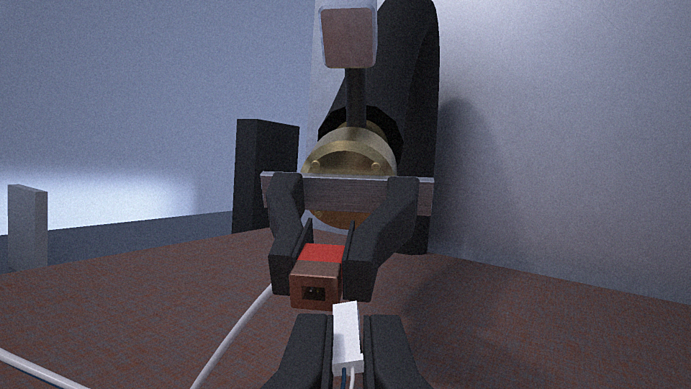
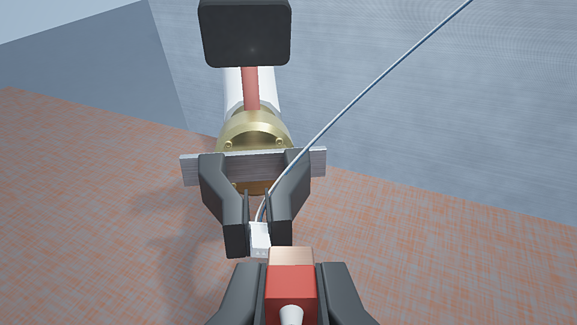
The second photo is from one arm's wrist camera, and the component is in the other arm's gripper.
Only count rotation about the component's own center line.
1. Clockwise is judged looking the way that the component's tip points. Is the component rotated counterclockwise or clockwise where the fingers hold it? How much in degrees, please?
counterclockwise, 11°
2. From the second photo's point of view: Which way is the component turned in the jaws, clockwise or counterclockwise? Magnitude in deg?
clockwise, 11°
